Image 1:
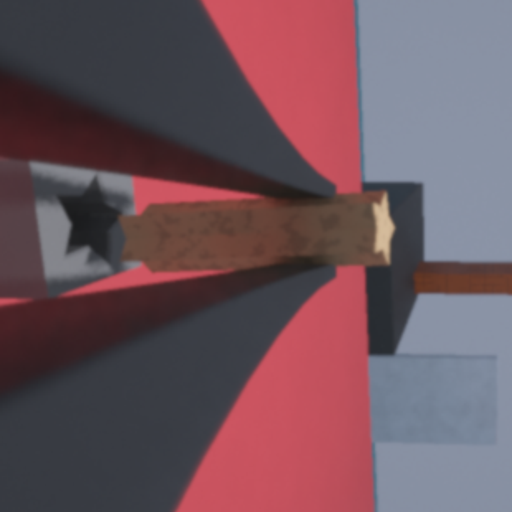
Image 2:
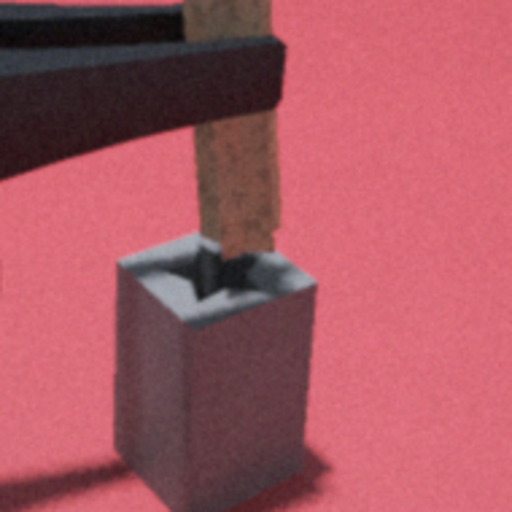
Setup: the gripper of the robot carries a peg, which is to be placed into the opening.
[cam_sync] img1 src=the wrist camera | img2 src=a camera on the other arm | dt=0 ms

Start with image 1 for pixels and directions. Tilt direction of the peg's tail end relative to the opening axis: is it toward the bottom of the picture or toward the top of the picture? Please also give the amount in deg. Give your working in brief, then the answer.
Leading end at [142, 238]
50 mm back along its center line: [321, 230]
If it were straight, that would be at [327, 240]
The difference has a component of 9.6 px toward the top of the picture
At about 3.88 px/mm, that's 9.6 / 3.88 = 2.5 mm
Its tail end leans asin(2.5 / 50) = 3° that way, so its leading end points toward the bottom of the picture
Final answer: 3° up
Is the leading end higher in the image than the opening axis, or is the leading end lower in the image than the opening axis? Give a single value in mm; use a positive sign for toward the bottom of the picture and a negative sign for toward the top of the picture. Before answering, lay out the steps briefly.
Leading end at [142, 238], opening at [93, 220]
Gap along the axis ≈ 10.4 mm
Pushed straight in, it lands at [104, 238]
Its miss has a component of 18.0 px toward the bottom of the picture
Scale that way ≈ 3.8 px/mm
Offset = 18.0 / 3.8 = 4.7 mm
Final answer: +4.7
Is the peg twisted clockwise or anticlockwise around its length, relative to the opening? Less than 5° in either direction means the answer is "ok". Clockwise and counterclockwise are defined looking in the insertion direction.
Clockwise
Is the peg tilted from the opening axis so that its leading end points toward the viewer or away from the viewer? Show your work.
Leading end at [142, 238]
50 mm back along its center line: [321, 230]
If it were straight, that would be at [327, 240]
The difference has a component of 5.3 px toward the viewer
At about 1.18 px/mm, that's 5.3 / 1.18 = 4.5 mm
Its tail end leans asin(4.5 / 50) = 5° that way, so its leading end points away from the viewer
Final answer: Away
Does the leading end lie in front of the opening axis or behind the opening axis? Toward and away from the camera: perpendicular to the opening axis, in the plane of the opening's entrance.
Behind
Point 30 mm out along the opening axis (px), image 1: [206, 220]
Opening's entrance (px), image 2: [216, 270]
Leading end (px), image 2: [243, 238]
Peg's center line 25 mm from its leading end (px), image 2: [237, 139]
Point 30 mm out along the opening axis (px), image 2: [222, 154]
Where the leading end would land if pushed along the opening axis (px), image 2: [241, 277]
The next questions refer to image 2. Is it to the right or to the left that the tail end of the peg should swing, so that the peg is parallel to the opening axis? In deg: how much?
6° right
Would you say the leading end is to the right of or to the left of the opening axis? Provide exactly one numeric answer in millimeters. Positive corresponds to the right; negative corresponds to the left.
+5.7
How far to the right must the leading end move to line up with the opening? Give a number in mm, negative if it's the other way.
-5.7
